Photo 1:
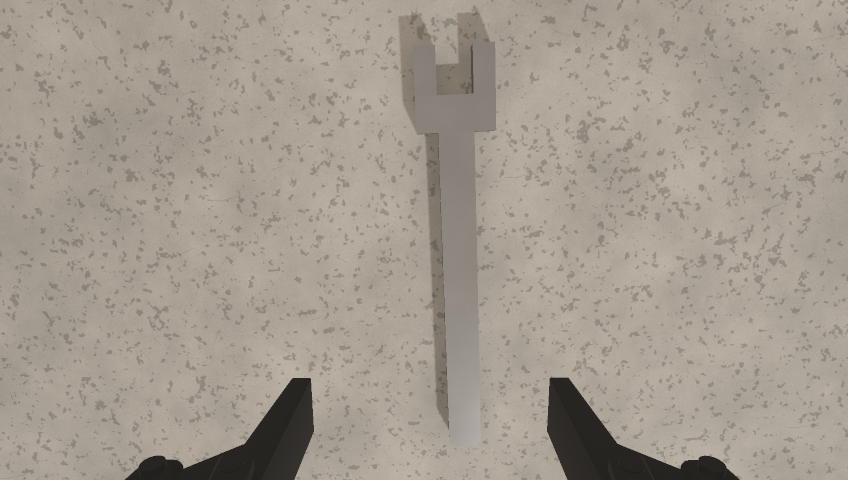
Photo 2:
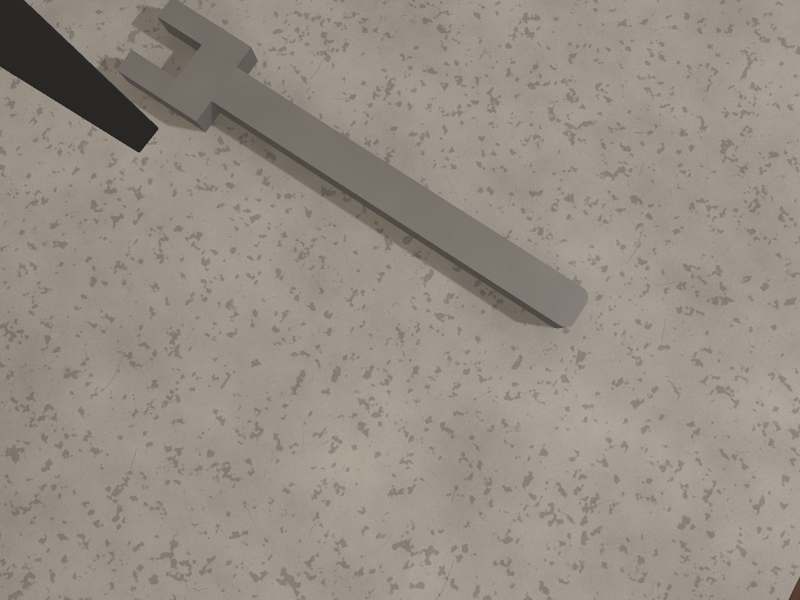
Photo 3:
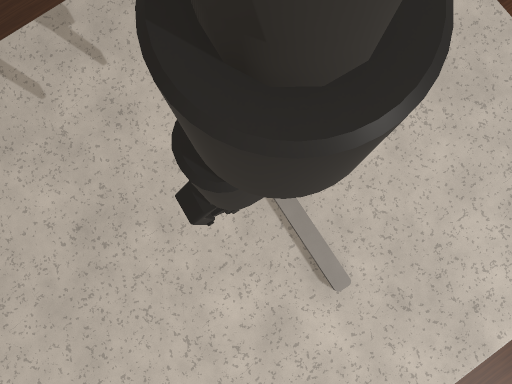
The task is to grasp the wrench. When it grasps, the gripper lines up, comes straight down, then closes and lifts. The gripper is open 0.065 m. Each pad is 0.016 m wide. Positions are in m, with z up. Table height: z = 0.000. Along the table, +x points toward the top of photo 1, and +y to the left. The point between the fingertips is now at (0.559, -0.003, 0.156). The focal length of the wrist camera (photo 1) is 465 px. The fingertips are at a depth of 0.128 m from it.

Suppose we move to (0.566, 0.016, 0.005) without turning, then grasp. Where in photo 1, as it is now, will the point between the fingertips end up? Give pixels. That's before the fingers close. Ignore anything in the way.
(397, 254)

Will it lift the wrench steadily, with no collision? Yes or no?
No

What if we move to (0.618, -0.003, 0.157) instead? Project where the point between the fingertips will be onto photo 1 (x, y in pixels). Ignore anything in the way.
(430, 193)

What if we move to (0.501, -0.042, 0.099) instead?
(520, 456)
